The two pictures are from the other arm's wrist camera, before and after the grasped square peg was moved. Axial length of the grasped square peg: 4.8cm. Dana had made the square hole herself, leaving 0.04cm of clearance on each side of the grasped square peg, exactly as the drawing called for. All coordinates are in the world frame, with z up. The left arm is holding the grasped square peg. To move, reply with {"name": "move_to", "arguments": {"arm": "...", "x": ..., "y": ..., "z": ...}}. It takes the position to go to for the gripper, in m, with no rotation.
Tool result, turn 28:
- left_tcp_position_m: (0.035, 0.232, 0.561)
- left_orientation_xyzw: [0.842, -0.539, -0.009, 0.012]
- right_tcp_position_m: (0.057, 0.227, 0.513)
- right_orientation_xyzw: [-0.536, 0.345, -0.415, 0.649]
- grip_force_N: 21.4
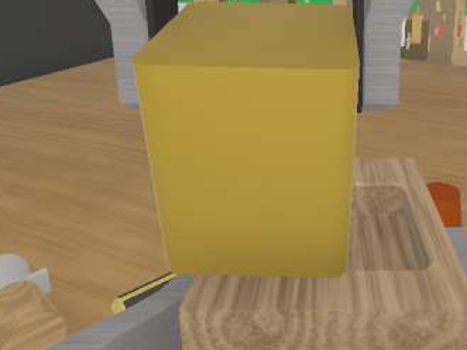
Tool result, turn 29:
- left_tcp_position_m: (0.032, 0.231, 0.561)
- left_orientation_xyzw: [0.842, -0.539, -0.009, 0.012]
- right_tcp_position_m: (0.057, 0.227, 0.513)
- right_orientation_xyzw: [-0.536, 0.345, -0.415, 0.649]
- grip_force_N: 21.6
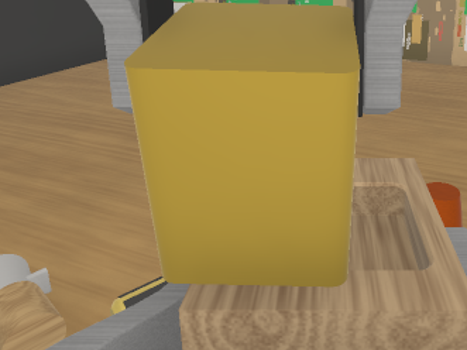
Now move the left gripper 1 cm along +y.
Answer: {"name": "move_to", "arguments": {"arm": "left", "x": 0.032, "y": 0.241, "z": 0.561}}
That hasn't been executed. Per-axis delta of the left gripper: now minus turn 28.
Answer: (-0.003, -0.001, 0.000)
